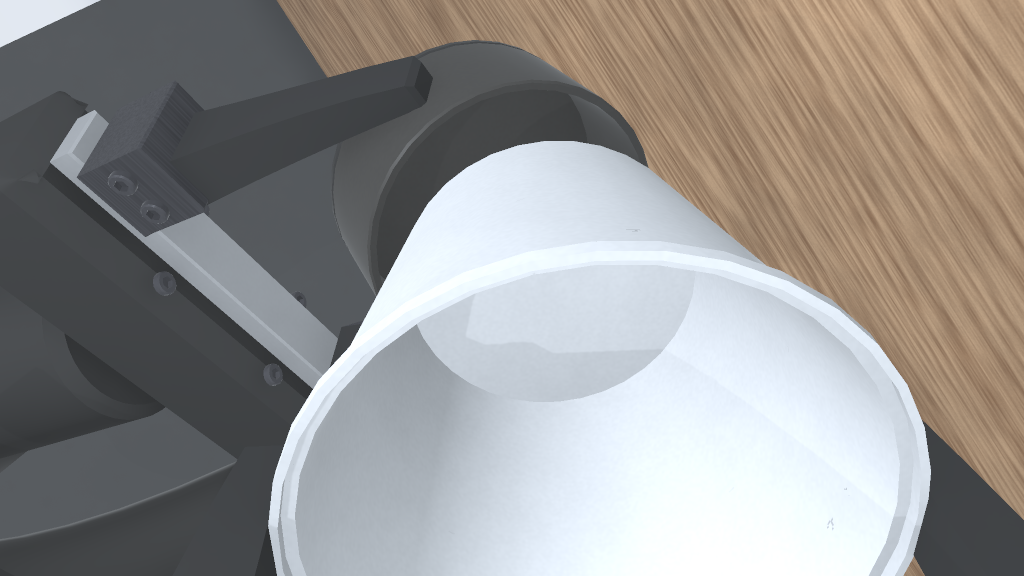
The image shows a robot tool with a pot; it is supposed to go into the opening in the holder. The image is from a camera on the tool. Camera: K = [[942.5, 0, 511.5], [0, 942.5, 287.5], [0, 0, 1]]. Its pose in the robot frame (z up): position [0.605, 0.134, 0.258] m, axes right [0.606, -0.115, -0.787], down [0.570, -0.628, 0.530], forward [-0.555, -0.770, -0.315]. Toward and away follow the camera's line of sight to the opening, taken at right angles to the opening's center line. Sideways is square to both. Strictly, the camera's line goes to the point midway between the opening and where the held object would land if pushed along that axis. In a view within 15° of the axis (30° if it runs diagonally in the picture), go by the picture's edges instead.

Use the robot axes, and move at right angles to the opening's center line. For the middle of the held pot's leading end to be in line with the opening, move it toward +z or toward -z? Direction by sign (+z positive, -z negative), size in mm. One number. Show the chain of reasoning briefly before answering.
Move to the right ≈ 1.7 mm, along [0.07, 0.38, -0.92]
Move away from the viewer ≈ 1.9 mm, along [0.33, -0.88, -0.34]
z: 1.7 × -0.92 + 1.9 × -0.34 = -2.2 mm
=> -2.2

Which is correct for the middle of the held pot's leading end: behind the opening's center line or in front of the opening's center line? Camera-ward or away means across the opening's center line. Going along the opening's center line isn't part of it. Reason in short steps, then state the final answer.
Leading end at x=552, y=282, opening at x=518, y=231
Gap along the axis ≈ 20.0 mm
Pushed straight in, it lands at x=505, y=231
Its miss has a component of 8.8 px toward the viewer
Scale that way ≈ 4.54 px/mm
Offset = 8.8 / 4.54 = 1.9 mm
=> In front

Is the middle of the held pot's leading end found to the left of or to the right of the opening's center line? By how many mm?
Left, 1.7 mm

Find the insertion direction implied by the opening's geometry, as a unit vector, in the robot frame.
[-0.94, -0.28, -0.19]

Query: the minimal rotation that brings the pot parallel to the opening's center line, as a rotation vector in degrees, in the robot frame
[-4, 18, -7]

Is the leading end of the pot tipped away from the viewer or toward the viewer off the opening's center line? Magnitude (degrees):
Away, 13 deg

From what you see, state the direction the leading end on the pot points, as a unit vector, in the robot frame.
[-0.80, -0.36, -0.49]

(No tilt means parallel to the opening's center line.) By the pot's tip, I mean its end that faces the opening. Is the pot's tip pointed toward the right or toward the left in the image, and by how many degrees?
Toward the right, 15°

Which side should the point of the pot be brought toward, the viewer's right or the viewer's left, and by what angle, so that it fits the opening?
The viewer's left, 15°

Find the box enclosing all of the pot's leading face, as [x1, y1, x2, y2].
[402, 141, 699, 403]

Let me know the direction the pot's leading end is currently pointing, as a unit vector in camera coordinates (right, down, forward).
[-0.06, -0.49, 0.87]

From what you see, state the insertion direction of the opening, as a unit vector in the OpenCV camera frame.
[-0.39, -0.46, 0.80]
